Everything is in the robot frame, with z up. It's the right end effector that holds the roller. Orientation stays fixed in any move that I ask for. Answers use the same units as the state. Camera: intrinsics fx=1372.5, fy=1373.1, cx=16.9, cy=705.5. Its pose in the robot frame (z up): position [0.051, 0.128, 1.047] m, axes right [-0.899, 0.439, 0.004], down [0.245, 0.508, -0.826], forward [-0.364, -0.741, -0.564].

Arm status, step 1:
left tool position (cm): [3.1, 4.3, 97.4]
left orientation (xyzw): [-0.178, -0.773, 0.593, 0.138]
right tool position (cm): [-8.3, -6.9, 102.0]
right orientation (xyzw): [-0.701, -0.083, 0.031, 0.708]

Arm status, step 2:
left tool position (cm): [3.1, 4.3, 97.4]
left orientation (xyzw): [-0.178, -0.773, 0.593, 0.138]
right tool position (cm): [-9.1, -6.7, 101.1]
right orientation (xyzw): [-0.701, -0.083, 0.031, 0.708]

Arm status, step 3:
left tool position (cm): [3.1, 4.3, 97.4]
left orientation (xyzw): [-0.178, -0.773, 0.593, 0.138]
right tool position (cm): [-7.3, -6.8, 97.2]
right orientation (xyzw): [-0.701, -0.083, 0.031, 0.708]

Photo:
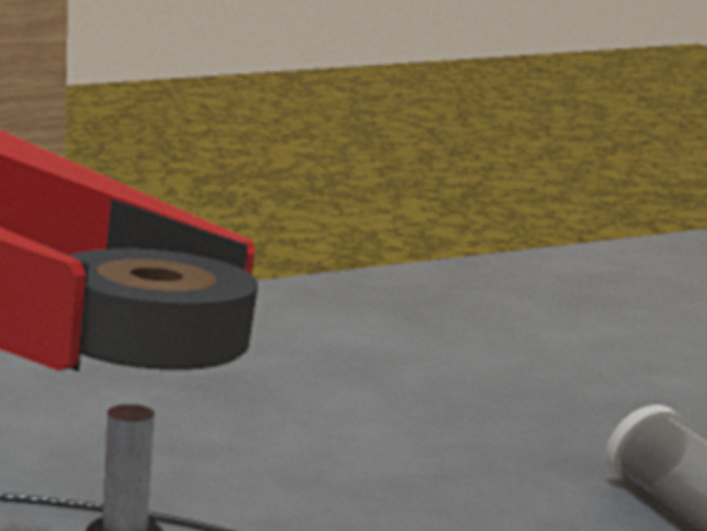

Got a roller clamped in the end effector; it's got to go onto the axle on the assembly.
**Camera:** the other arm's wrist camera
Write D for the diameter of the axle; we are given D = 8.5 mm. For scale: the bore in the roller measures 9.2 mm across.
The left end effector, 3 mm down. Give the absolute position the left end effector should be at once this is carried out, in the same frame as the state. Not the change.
[3.1, 4.3, 97.1]
